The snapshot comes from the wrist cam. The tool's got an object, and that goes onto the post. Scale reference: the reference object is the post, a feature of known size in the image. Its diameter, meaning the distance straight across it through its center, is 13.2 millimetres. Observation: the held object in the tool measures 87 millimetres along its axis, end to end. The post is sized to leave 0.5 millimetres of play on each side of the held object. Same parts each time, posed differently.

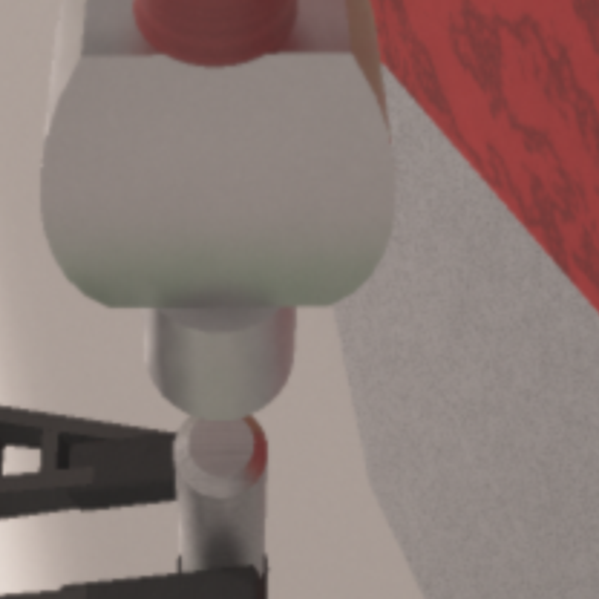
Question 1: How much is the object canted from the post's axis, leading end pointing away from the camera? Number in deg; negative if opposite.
0

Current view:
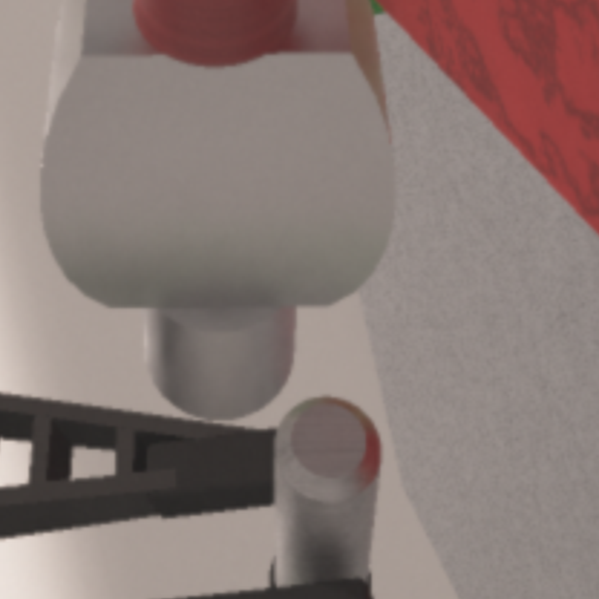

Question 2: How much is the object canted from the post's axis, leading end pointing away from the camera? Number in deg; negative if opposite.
0

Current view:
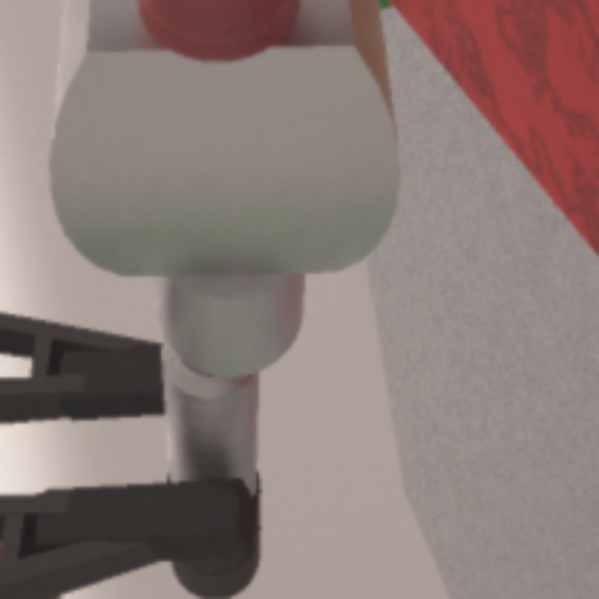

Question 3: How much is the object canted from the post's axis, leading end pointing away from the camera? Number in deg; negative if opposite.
+4

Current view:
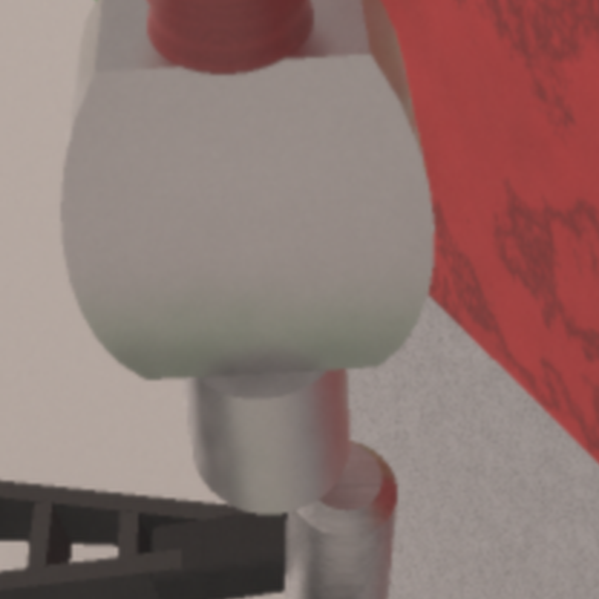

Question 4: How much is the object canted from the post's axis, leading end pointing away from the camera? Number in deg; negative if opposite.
+3
